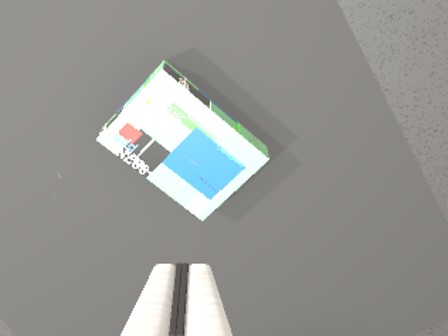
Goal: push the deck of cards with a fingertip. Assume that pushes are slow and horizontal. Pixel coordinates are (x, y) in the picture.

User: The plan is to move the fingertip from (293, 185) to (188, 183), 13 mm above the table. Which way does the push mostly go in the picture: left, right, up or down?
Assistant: left

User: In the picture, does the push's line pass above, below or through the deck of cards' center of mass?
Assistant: Below it

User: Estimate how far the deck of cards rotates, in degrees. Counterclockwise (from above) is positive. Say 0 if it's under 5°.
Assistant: -28
